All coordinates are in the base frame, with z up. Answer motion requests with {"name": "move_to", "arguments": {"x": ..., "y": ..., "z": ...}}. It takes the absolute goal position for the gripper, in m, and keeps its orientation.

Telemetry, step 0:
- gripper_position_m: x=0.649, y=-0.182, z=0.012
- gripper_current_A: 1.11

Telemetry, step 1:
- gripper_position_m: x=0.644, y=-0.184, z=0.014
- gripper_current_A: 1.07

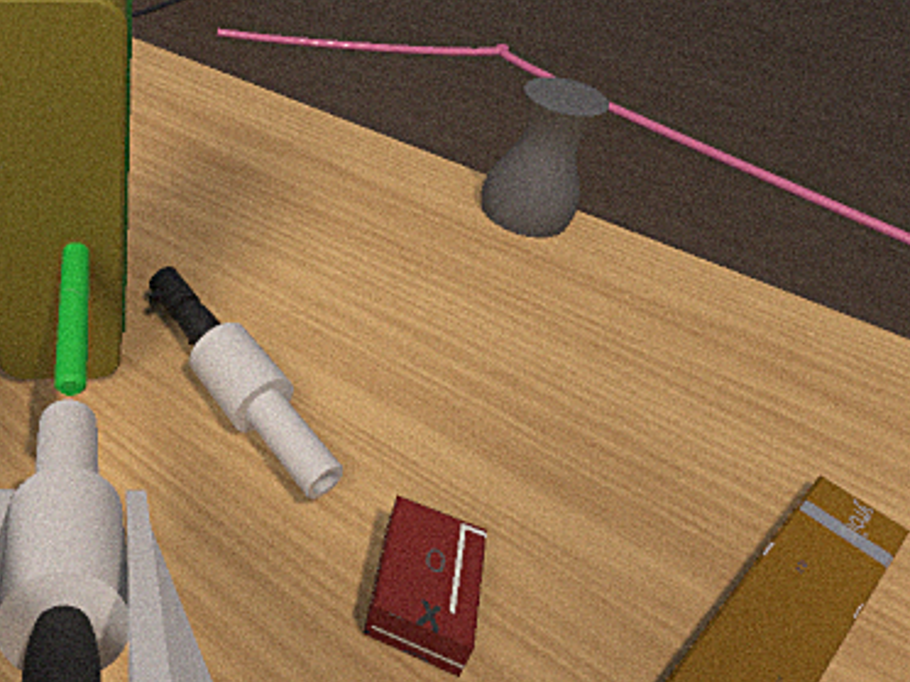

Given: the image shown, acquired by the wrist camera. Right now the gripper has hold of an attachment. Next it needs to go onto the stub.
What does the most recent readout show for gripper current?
1.07 A
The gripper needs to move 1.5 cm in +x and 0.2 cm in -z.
{"name": "move_to", "arguments": {"x": 0.659, "y": -0.184, "z": 0.012}}
